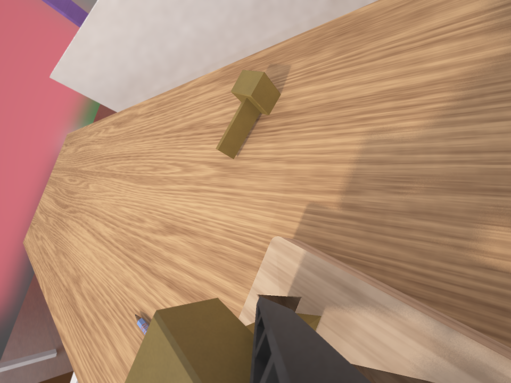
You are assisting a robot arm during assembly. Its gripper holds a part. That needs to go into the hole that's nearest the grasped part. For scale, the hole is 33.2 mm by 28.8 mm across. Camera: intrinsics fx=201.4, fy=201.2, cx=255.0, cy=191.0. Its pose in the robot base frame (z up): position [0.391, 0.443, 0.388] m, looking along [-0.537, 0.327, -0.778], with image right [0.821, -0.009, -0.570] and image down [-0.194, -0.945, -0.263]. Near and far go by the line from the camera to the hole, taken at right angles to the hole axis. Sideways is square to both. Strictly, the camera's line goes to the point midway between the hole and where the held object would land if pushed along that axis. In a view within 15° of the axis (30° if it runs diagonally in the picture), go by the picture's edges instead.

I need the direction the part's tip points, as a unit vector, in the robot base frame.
[0.00, 0.00, -1.00]

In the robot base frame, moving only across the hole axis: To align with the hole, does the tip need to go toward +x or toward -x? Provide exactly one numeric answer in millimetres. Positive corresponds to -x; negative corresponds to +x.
+15.3

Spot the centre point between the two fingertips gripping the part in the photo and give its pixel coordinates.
x=257, y=348

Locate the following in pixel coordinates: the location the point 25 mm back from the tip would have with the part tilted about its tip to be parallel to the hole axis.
x=282, y=341

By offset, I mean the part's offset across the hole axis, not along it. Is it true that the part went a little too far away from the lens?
No

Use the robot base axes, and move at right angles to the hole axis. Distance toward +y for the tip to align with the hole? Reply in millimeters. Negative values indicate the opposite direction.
+6.8

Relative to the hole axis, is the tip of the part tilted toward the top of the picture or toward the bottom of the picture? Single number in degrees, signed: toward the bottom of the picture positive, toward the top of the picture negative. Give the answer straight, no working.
0

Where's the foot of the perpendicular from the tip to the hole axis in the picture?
x=278, y=312

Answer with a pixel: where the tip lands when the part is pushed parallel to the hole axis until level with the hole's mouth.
x=301, y=328

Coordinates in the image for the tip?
x=301, y=328

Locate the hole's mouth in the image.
x=278, y=312

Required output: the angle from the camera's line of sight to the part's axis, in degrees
28

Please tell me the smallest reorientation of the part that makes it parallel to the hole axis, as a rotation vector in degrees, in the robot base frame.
[0, 0, 0]

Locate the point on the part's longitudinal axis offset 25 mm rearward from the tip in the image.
x=282, y=341
